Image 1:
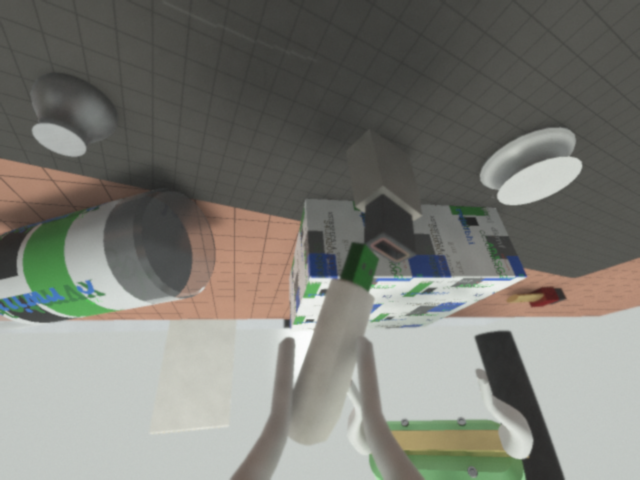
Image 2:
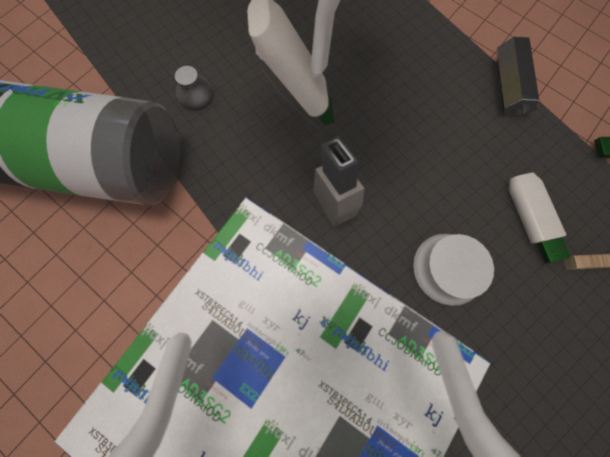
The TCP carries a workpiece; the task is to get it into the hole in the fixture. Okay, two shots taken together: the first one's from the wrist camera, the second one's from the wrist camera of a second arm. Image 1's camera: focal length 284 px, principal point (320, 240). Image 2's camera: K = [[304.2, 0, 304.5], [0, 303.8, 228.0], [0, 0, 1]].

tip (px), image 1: (366, 250)
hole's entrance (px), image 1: (390, 250)
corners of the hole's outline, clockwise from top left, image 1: (372, 245), (383, 239), (407, 255), (396, 260)
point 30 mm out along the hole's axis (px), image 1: (393, 335)
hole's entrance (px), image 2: (339, 152)
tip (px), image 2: (328, 112)
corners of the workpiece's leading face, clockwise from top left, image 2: (321, 101), (331, 98), (334, 122), (324, 126)
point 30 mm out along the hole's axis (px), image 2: (339, 94)
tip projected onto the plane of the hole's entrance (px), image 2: (328, 128)
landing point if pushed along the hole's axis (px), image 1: (366, 226)
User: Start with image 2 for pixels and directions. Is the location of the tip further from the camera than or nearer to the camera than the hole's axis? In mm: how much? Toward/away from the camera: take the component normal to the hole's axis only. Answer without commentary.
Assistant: 14.2 mm further
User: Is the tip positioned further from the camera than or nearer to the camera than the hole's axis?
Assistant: further
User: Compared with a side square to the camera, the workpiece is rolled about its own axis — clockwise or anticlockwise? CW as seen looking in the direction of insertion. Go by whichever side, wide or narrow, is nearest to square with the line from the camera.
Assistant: clockwise
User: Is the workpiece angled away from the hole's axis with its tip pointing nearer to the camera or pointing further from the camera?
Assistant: further
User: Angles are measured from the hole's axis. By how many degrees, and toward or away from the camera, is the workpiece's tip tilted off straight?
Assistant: 14 degrees, away from the camera.
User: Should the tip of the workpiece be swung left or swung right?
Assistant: It should be swung left.
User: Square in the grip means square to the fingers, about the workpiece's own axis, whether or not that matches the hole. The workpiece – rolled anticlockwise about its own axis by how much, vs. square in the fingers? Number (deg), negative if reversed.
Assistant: 31
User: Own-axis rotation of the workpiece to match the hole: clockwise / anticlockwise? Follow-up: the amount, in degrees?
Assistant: 25° anticlockwise
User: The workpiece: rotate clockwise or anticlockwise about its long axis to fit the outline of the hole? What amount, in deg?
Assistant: 25° anticlockwise
